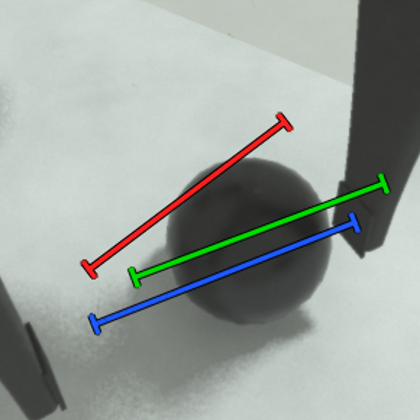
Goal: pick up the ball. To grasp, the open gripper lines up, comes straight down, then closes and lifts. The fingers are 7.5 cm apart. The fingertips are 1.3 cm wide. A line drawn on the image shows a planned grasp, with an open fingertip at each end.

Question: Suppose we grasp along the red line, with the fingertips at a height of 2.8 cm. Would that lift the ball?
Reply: No
